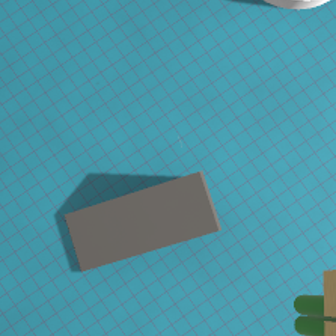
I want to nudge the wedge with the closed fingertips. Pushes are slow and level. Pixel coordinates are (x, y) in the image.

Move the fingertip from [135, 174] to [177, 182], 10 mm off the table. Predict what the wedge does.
It slides, and turns clockwise by about 15° (seen from above).
